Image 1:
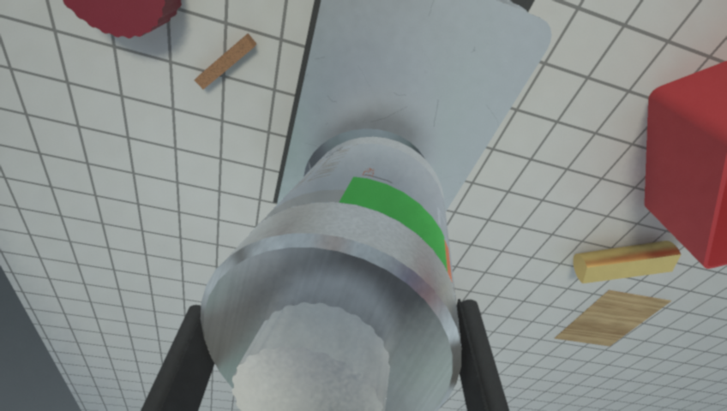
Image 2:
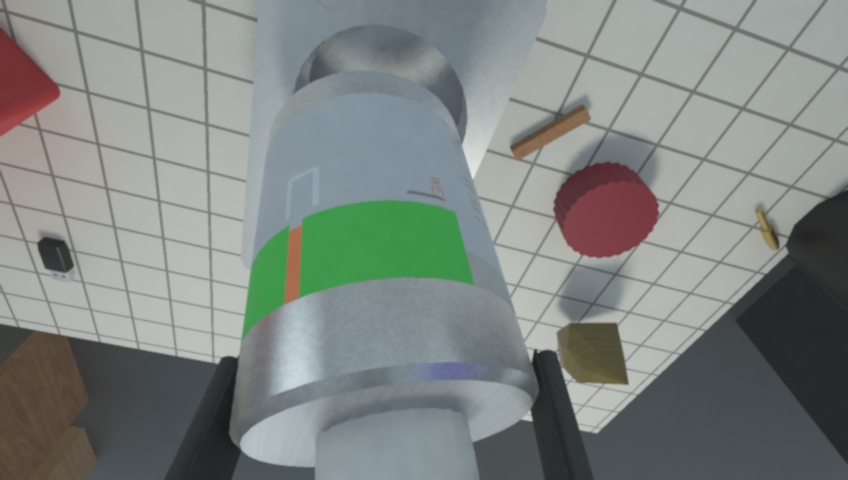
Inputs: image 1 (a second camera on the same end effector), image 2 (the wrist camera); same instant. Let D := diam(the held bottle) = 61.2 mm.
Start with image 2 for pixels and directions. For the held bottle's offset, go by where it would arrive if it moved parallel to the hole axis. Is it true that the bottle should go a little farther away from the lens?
No
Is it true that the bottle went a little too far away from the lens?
Yes
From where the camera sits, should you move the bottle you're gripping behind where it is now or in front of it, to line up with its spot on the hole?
In front
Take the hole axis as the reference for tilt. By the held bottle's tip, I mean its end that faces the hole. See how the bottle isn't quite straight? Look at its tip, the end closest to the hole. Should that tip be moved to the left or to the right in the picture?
Right
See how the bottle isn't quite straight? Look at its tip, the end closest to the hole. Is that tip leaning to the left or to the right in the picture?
Left
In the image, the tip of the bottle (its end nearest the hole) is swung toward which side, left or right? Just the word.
left
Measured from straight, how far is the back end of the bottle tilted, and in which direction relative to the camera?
11.4°, away from the camera
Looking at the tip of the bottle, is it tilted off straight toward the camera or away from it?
Toward
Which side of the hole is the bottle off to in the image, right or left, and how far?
Left, 1.3 mm
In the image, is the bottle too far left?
Yes
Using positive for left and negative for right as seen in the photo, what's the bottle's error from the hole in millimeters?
+1.3 mm
